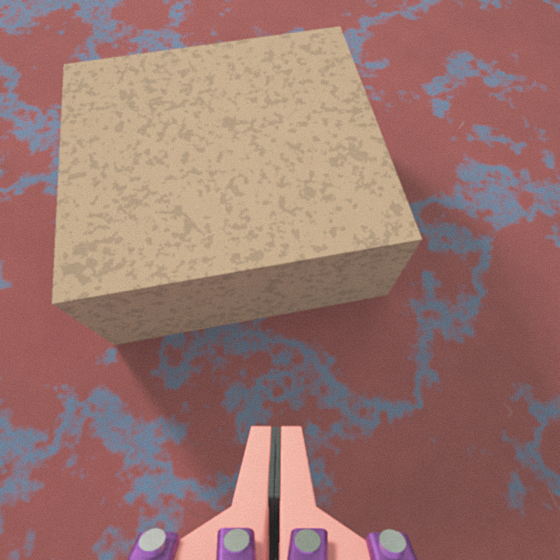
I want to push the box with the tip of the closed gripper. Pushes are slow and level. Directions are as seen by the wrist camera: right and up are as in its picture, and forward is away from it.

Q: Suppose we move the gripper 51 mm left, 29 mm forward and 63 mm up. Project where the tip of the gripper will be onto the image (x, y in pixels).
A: (132, 245)

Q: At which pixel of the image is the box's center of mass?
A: (229, 182)

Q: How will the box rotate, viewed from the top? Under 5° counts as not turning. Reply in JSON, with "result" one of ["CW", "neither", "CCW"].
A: {"result": "CW"}
